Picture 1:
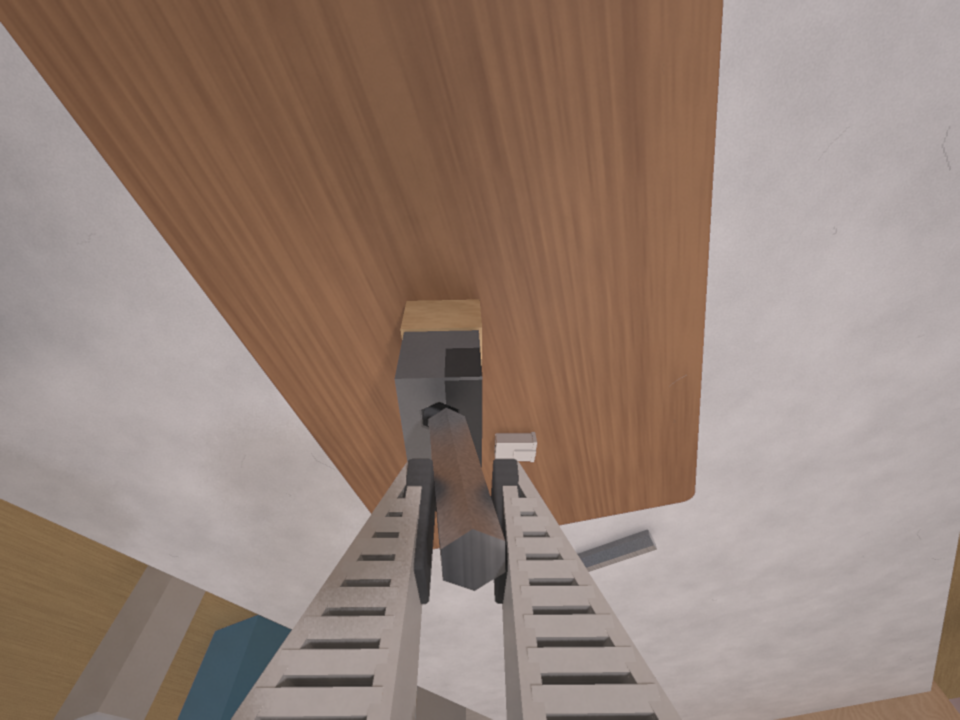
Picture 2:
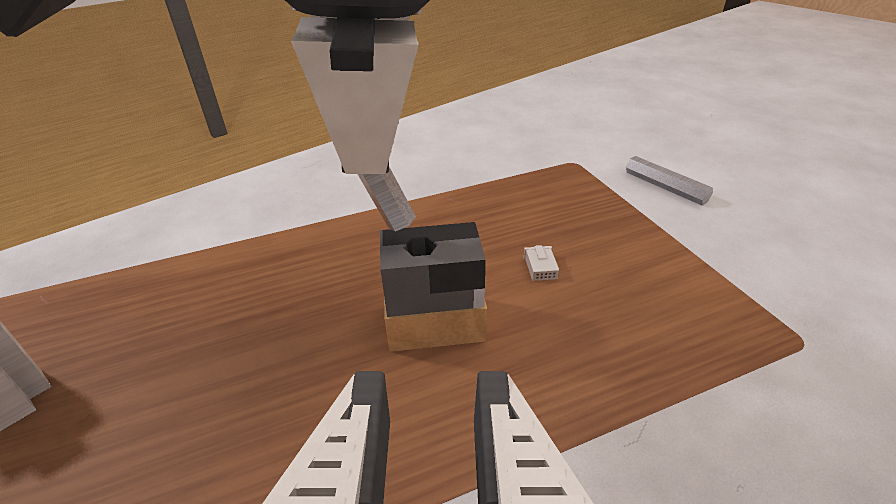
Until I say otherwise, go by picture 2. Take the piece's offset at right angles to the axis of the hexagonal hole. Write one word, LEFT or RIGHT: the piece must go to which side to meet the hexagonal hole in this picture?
RIGHT

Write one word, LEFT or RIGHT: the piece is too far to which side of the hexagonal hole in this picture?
LEFT

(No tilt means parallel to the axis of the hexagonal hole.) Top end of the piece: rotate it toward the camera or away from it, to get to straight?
Toward

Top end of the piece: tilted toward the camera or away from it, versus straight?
Away

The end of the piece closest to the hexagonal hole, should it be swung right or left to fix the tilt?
It should be swung left.

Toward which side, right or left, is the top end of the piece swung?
left

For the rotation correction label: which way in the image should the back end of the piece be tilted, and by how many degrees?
Right, 21°

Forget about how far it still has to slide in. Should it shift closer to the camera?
Yes

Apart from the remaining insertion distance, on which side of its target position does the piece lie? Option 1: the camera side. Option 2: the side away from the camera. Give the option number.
2

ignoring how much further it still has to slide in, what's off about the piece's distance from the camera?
it's too far
